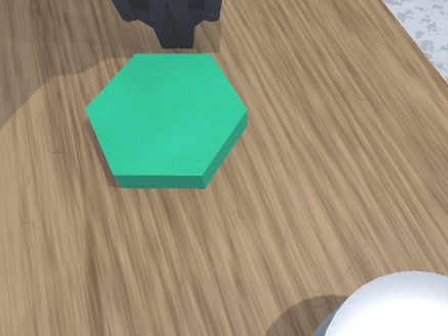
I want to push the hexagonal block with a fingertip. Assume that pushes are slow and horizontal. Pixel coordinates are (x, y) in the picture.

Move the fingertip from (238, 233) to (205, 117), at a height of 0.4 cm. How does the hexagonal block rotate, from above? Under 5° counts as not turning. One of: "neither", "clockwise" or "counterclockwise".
counterclockwise
